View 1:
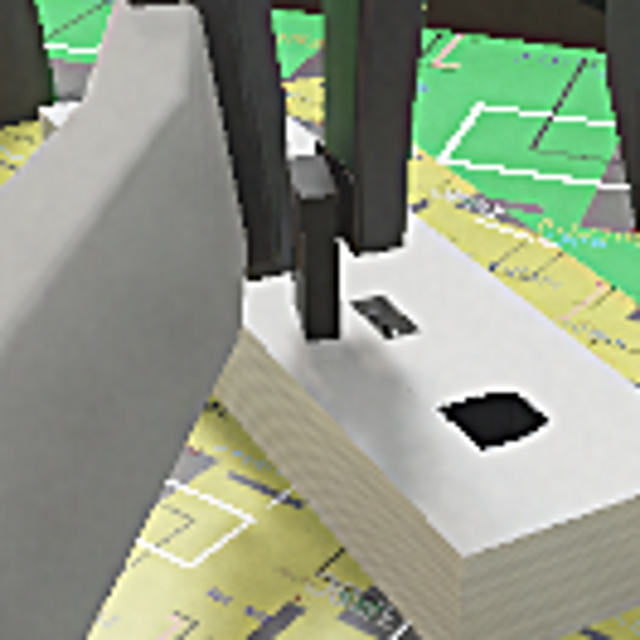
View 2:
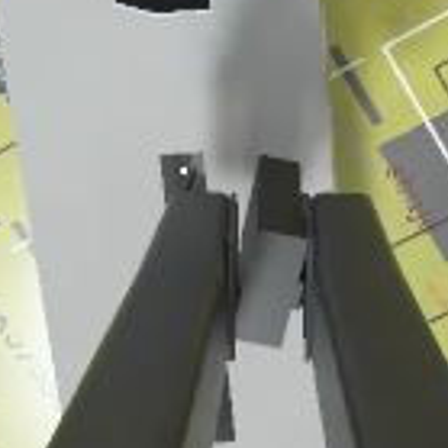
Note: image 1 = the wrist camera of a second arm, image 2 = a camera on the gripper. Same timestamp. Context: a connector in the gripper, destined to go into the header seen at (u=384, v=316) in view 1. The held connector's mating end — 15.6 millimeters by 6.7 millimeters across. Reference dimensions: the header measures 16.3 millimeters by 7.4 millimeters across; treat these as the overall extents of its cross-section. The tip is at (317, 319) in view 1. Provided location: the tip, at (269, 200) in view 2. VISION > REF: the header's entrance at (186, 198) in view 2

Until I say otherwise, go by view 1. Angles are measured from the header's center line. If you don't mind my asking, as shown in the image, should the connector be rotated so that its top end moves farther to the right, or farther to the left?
Its top end should move 3° farther to the right.

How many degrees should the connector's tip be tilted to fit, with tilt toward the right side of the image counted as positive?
-3°

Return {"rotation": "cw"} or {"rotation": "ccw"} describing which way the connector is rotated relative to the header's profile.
{"rotation": "cw"}

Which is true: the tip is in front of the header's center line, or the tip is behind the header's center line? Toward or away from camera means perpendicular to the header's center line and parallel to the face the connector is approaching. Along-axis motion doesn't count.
in front

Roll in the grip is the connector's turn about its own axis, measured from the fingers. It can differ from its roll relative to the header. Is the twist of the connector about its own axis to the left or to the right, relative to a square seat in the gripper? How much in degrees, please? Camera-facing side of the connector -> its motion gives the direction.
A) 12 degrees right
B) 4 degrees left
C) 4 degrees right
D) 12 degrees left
D

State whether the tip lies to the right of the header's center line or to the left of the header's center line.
left

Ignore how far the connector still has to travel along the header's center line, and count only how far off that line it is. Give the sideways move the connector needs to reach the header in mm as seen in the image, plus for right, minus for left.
+12.7 mm

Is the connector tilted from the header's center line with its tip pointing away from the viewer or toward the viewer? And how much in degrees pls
away, 2 degrees
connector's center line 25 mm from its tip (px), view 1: (311, 199)
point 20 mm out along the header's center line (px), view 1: (387, 222)
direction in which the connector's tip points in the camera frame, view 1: [-0.02, 0.89, 0.45]
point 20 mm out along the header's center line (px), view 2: (168, 253)
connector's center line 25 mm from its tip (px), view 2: (269, 273)
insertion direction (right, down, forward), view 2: [0.07, -0.27, 0.96]
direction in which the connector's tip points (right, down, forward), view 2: [0.01, -0.27, 0.96]
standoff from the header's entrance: 0.0031 m
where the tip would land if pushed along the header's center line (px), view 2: (270, 192)
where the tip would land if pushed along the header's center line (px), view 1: (317, 334)

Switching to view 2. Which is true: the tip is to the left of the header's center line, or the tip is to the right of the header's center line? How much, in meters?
right, 0.0137 m

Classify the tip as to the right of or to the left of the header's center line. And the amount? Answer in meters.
right, 0.0137 m
